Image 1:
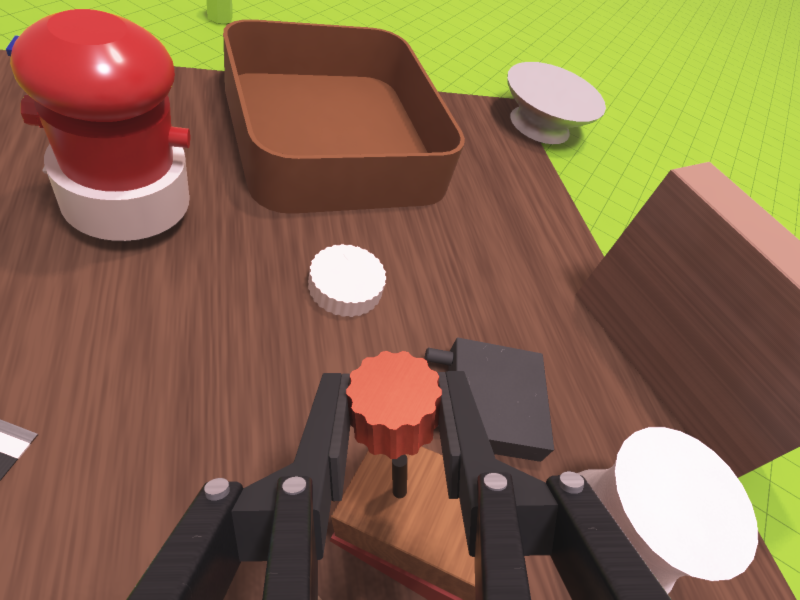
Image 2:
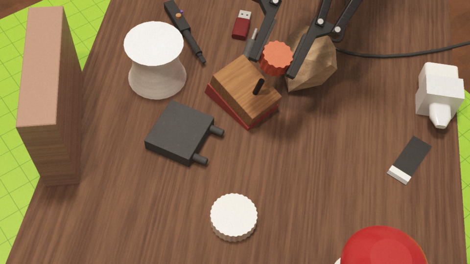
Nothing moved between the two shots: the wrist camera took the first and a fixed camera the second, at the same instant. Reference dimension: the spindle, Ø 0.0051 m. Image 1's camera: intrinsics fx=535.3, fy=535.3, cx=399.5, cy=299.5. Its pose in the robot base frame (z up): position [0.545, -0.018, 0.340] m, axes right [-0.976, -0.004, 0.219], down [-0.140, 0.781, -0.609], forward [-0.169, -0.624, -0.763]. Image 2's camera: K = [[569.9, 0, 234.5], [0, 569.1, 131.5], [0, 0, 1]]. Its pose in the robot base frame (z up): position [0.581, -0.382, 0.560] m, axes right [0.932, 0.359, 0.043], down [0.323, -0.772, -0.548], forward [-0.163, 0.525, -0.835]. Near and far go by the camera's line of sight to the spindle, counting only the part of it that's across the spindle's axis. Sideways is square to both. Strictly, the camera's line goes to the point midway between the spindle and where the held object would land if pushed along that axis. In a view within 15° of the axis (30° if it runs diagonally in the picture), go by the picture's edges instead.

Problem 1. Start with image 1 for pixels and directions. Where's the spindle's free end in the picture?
(399, 459)
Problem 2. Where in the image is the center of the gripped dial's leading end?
(394, 418)
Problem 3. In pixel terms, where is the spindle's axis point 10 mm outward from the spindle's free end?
(399, 443)
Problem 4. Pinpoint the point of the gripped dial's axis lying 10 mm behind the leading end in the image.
(394, 398)
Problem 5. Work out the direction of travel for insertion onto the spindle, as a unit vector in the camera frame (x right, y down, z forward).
[0.00, 0.70, 0.71]
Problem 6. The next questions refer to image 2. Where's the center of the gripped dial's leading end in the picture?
(273, 63)
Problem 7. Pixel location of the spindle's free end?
(261, 80)
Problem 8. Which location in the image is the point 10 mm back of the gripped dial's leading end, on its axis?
(276, 57)
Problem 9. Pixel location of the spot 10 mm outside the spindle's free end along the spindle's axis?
(264, 75)
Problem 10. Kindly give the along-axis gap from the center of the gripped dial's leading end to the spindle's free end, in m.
0.0281 m
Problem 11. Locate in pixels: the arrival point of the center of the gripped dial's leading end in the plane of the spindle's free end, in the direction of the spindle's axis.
(264, 79)
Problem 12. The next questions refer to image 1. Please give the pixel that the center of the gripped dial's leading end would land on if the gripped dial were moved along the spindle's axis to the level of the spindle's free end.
(394, 466)
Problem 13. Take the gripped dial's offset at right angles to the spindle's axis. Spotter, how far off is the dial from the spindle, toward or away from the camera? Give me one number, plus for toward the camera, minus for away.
+2.5 mm
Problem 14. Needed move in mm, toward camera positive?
-2.5 mm
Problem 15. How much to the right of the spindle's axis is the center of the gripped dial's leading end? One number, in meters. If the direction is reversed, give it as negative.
-0.0015
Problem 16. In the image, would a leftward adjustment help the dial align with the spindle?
No
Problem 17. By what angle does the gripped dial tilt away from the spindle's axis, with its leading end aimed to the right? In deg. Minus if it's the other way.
0
